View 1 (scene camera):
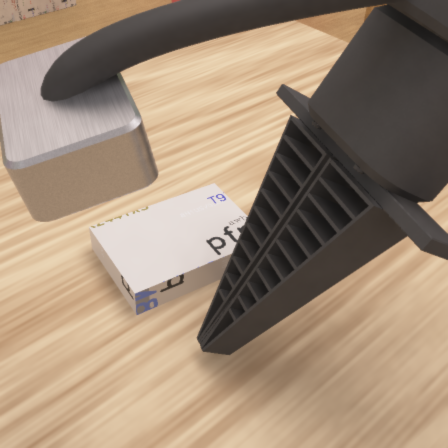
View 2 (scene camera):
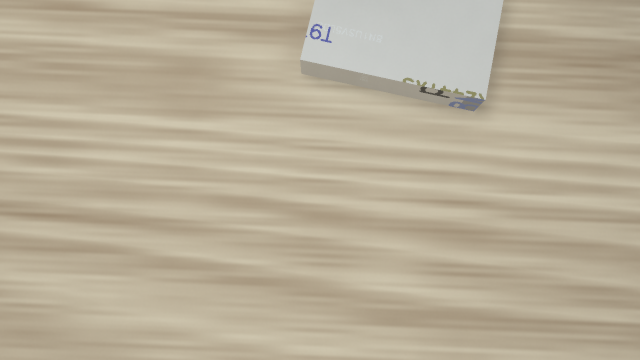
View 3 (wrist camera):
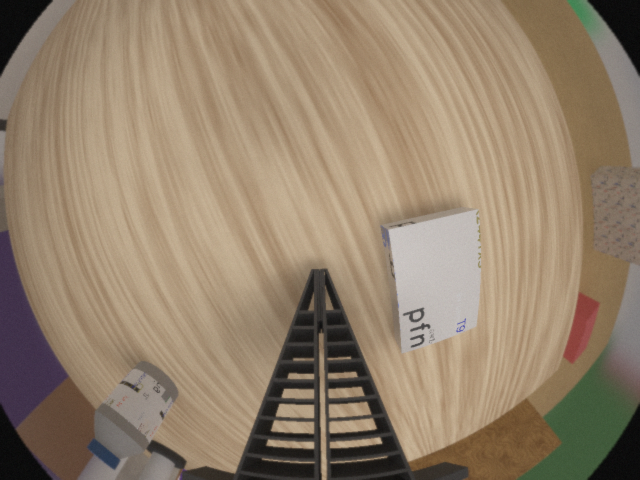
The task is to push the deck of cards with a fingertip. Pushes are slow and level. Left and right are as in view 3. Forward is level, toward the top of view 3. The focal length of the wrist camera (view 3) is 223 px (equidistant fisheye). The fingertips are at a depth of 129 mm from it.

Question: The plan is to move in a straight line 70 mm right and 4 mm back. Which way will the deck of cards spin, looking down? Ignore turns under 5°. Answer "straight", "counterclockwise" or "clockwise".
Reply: straight
